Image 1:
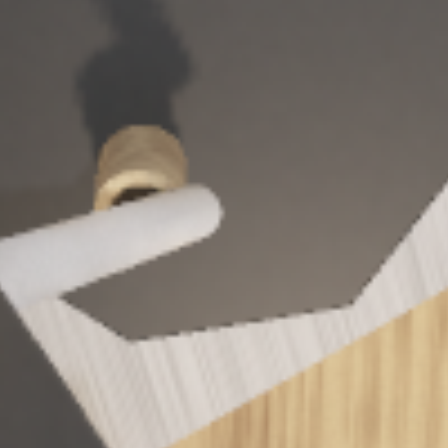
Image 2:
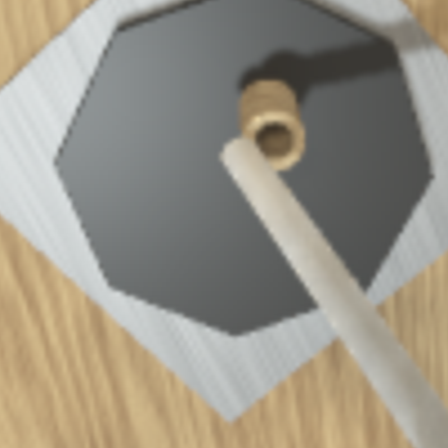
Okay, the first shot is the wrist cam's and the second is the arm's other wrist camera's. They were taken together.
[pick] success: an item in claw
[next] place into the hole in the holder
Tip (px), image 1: x=193, y=212
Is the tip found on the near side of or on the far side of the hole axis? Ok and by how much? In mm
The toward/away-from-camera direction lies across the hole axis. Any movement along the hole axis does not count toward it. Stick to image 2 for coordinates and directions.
Far side, 0.8 mm
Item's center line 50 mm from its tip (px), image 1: x=82, y=250
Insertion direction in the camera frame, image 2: [-0.19, -0.53, 0.83]
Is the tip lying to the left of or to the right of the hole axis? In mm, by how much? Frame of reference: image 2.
Left, 7.5 mm
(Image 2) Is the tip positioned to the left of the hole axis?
Yes
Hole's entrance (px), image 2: x=274, y=142
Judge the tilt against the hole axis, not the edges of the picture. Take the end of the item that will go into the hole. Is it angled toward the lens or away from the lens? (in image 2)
Toward the lens
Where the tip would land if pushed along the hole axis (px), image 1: x=193, y=208
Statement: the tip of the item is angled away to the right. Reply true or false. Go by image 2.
false
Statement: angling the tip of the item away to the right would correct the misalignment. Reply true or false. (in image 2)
true
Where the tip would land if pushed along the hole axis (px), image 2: x=239, y=151
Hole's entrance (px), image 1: x=140, y=214
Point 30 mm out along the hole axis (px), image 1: x=137, y=287
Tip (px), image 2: x=239, y=153
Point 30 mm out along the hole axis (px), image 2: x=283, y=195
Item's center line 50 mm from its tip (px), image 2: x=332, y=287
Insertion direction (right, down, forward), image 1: [0.19, -0.29, 0.94]
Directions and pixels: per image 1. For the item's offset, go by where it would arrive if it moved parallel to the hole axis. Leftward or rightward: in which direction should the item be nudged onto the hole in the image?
Leftward
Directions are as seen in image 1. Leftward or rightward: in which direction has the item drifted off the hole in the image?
Rightward
